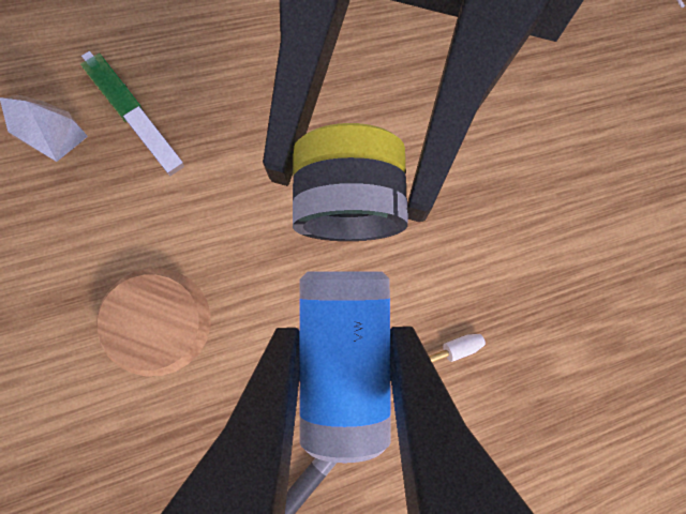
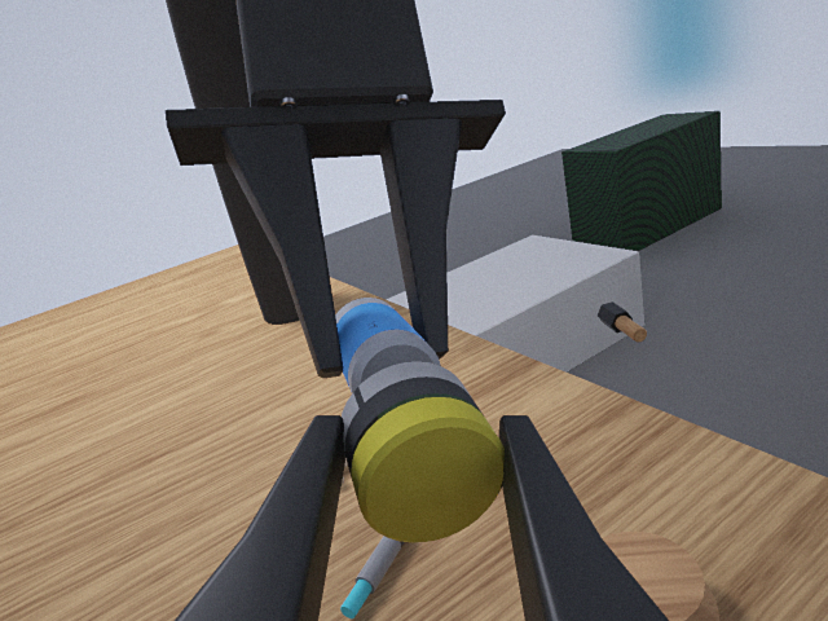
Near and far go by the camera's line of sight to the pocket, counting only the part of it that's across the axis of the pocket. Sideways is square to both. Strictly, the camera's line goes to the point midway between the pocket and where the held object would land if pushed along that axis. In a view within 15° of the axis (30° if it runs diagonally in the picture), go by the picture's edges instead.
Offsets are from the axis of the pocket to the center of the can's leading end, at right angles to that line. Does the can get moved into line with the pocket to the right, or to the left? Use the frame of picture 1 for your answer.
right

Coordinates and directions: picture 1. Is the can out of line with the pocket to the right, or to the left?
left

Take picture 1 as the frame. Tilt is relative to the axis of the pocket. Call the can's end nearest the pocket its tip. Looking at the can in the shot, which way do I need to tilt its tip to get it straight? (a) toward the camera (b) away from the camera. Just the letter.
b

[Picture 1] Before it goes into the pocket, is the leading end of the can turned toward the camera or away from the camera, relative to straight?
toward

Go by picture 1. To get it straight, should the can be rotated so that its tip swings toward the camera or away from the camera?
Away from the camera

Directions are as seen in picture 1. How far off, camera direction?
3 mm too close to the camera.

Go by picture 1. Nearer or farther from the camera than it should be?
nearer

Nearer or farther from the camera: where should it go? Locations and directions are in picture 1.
farther
